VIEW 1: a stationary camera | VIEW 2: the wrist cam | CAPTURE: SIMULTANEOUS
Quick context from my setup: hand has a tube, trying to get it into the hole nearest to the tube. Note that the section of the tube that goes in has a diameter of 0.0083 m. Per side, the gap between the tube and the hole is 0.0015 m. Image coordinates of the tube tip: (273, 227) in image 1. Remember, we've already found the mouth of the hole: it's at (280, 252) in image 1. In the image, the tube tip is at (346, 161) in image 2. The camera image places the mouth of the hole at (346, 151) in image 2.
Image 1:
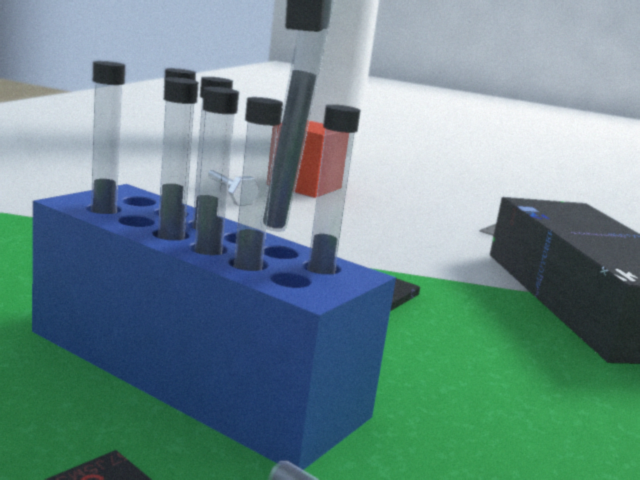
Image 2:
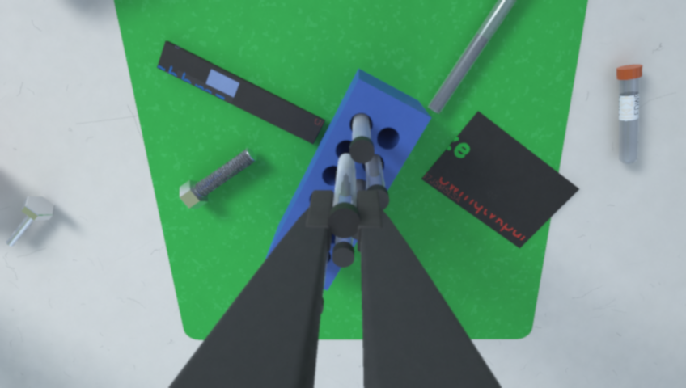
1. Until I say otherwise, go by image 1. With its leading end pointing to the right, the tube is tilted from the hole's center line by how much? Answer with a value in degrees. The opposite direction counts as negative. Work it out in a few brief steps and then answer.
Leading end at (273, 227)
50 mm back along its center line: (306, 63)
If it were straight, that would be at (291, 60)
The difference has a component of 14.7 px to the right
At about 3.53 px/mm, that's 14.7 / 3.53 = 4.2 mm
Its back end leans asin(4.2 / 50) = 5° that way, so its leading end points to the left
Answer: -5

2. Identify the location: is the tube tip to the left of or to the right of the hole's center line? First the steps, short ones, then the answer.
Leading end at (273, 227), hole at (280, 252)
Gap along the axis ≈ 7.7 mm
Pushed straight in, it lands at (270, 250)
Its miss has a component of 9.8 px to the left
Scale that way ≈ 3.25 px/mm
Offset = 9.8 / 3.25 = 3.0 mm
Answer: left

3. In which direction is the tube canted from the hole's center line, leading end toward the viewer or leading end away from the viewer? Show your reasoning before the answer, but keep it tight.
If it were straight, the tube would be seen about 72° from end-on
It's seen about 71° from end-on
Its back end leans 72 - 71 = 1° toward the viewer, so its leading end points away from the viewer
Answer: away

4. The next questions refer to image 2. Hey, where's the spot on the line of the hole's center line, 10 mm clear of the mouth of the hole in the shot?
(346, 156)

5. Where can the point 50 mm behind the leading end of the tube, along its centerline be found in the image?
(345, 190)

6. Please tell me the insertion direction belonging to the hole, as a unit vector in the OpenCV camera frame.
[0.03, -0.38, 0.93]

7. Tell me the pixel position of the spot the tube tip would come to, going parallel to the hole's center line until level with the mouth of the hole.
(347, 156)

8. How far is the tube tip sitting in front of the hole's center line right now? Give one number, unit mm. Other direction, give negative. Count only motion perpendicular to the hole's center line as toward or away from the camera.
-3.0

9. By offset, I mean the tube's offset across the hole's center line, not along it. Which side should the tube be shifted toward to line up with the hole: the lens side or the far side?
the lens side
